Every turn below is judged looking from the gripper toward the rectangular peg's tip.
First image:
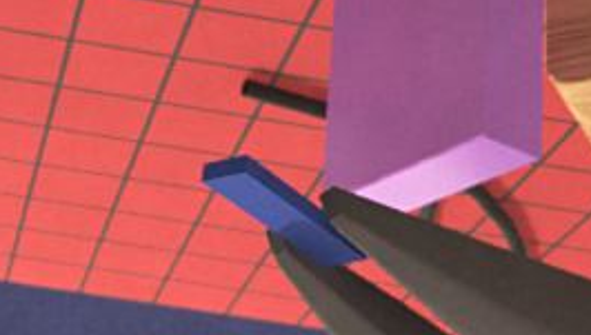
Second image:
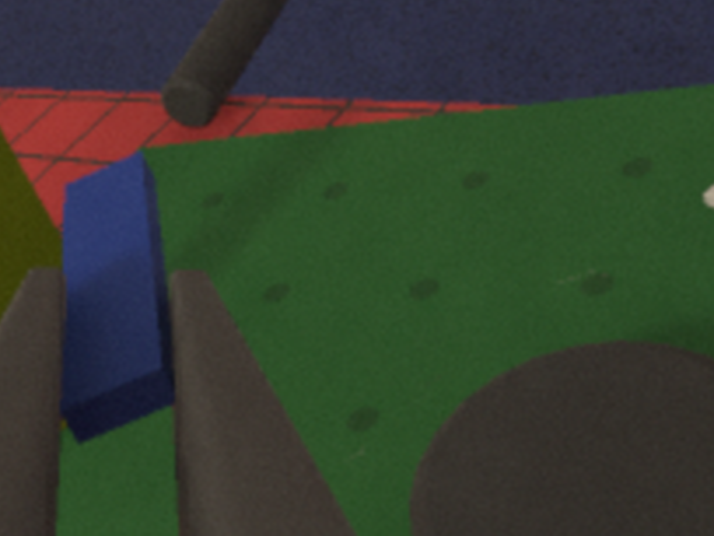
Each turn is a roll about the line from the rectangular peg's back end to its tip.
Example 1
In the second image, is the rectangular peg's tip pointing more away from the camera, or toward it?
Away
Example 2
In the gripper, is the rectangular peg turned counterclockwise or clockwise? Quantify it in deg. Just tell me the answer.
Counterclockwise, 26°
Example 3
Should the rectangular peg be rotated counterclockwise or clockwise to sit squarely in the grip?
Clockwise
